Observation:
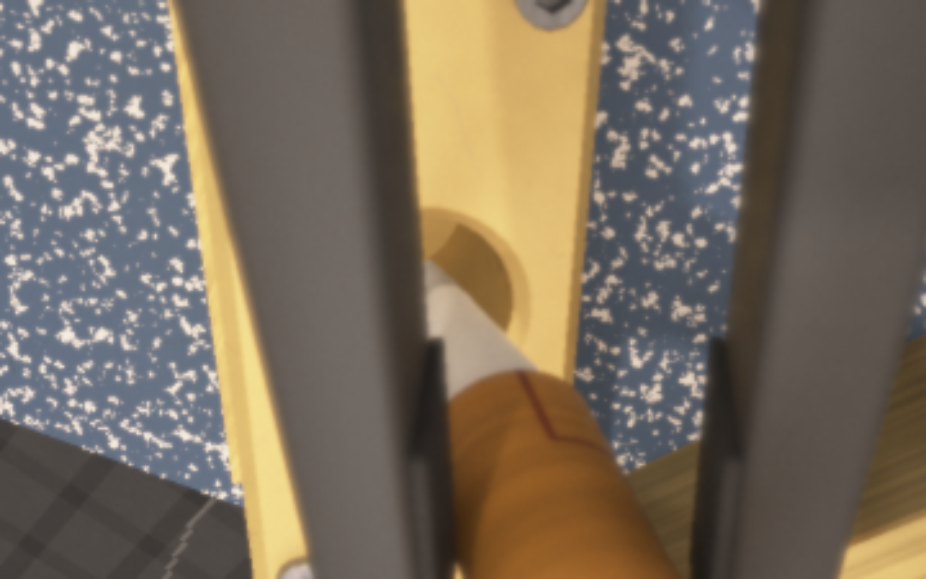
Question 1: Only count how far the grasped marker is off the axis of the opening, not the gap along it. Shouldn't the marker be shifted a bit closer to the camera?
No

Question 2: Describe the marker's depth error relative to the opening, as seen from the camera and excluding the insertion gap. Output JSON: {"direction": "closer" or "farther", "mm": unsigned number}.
{"direction": "closer", "mm": 7}

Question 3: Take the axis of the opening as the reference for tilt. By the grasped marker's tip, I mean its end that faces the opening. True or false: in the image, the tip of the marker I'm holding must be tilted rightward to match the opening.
True

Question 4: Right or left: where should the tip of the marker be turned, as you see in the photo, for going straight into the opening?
right

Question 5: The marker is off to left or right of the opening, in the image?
Right
